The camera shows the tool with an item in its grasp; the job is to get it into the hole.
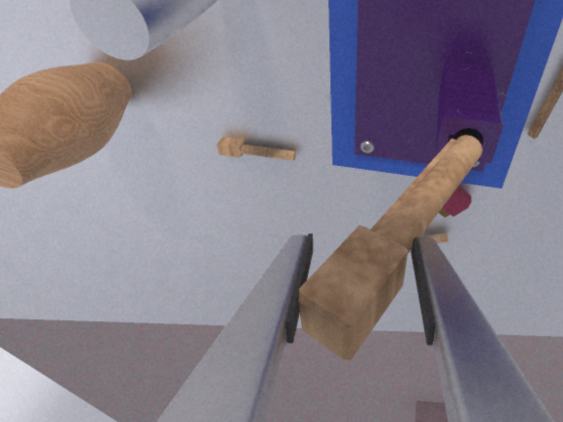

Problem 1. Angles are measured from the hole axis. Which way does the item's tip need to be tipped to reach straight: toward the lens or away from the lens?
Toward the lens, by 7°.
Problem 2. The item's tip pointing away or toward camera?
away
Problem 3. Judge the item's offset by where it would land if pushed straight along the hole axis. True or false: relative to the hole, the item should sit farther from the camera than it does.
False
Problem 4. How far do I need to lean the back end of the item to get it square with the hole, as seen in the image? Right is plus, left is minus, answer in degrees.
23°
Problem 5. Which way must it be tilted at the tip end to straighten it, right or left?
left
